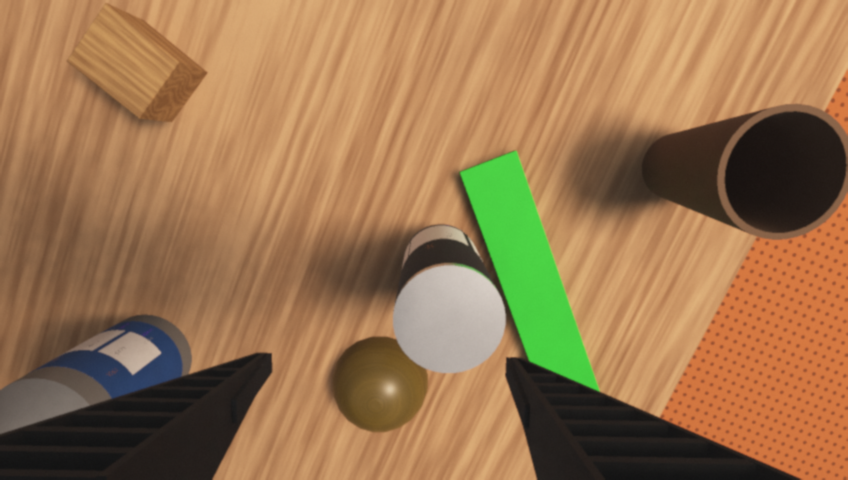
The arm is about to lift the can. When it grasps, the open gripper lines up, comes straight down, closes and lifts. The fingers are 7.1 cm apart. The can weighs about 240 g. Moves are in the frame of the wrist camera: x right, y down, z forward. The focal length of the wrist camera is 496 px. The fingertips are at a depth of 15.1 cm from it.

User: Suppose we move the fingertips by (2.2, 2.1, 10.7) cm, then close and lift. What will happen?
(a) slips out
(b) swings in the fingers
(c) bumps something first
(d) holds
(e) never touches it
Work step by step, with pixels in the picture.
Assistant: Open fingertips: (376, 351) and (513, 354)
Their height above the table: 11.2 cm
Way in: clear.
The fingers overlap it by 2.2 cm from their tips.
They meet a corner or a slope.
That's too steep for friction to hold.
Answer: a
